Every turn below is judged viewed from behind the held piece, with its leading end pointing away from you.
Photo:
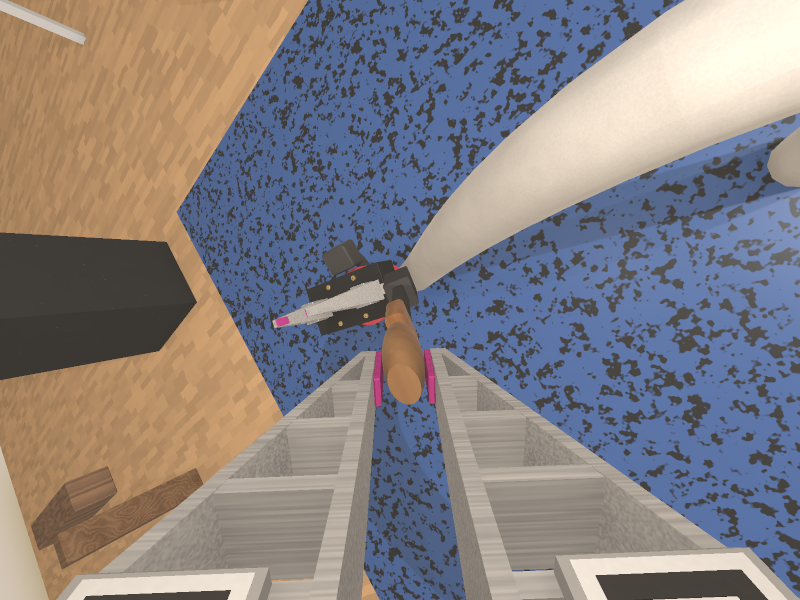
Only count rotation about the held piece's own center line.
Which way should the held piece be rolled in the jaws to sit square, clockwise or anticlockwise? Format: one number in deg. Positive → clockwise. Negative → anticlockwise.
20.1
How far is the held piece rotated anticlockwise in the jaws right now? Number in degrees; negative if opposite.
20.1
